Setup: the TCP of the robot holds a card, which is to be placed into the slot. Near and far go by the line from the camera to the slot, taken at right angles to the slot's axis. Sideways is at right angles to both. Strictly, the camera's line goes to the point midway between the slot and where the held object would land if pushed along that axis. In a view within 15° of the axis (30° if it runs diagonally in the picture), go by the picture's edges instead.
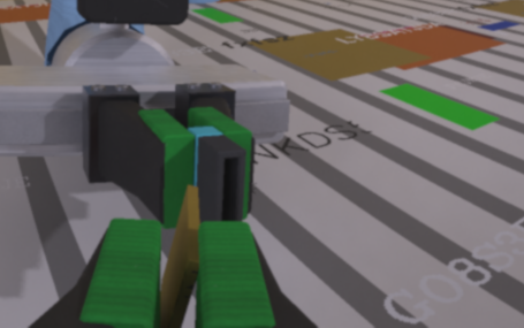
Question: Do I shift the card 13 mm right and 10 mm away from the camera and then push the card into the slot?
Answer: No. Swing the card's tail end 14° right and 11° away from the camera, pivoting on its leading end. Twist it 12° counterclockwise, as seen from its tail end. Then make that move, and push it straight in.
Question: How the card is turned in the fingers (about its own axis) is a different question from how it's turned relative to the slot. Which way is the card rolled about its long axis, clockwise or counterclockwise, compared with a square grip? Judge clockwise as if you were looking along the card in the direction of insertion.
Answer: Clockwise
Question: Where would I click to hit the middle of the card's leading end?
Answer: [179, 235]
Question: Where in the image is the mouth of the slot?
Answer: [229, 208]
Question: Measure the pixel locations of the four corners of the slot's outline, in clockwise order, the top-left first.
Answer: [225, 159], [239, 158], [234, 252], [220, 254]
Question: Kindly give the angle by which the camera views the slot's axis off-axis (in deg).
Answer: 33
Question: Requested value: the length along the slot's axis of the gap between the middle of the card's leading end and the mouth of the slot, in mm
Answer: 11
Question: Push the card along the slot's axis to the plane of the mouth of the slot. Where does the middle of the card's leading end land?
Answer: [165, 215]
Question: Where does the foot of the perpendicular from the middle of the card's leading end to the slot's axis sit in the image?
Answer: [248, 225]
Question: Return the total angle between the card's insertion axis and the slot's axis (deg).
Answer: 18
